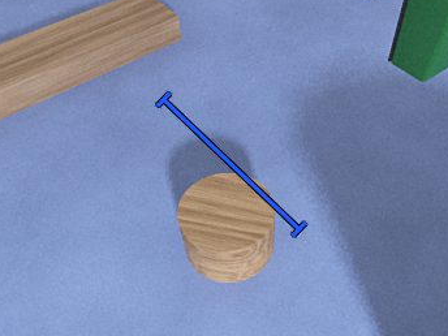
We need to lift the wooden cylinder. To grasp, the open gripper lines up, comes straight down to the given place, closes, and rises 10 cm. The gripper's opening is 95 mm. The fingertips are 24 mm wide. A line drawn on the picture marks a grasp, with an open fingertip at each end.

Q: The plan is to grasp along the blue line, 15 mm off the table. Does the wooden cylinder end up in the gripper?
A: No
